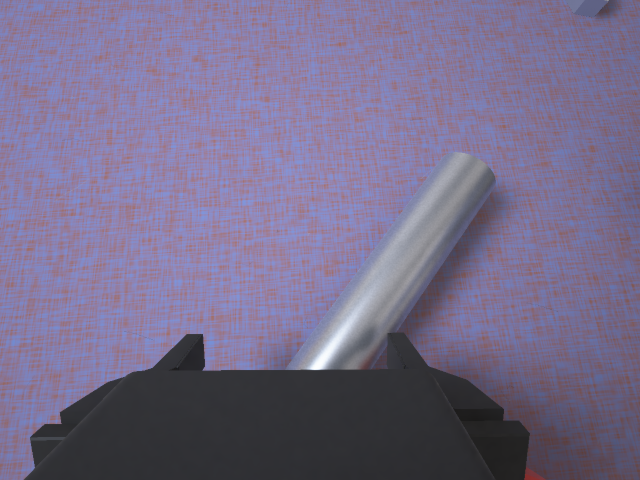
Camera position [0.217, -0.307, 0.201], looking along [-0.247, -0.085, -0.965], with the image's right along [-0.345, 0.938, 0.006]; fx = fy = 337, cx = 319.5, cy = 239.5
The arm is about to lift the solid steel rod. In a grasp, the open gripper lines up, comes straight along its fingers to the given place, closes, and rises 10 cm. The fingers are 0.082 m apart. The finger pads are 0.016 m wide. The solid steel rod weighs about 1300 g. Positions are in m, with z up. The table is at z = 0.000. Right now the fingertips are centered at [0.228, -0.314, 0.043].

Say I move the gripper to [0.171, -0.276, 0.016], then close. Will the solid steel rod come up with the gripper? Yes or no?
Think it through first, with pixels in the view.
Open fingertips: [325, 272] and [472, 271]
Their height above the table: 0.016 m
Way in: clear.
The fingers overlap it by 0.025 m from their tips.
They meet a corner or a slope.
That's too steep for friction to hold.
Answer: No
